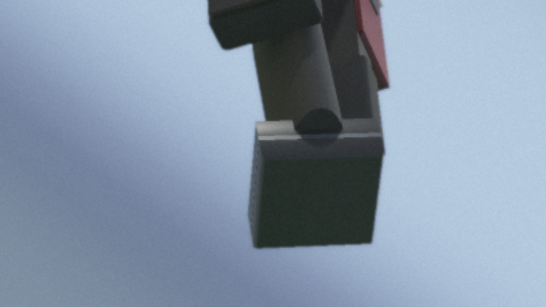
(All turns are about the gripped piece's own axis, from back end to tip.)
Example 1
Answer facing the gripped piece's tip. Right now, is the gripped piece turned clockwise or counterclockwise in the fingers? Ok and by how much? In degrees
Clockwise, 24.2°
